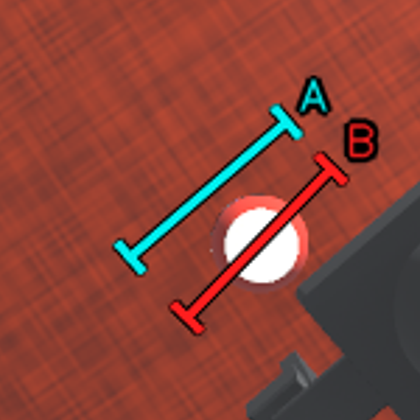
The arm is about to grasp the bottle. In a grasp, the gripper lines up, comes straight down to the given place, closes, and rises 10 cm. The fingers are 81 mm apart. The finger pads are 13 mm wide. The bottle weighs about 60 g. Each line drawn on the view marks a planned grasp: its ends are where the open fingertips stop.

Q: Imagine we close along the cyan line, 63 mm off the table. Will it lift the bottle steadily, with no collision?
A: No
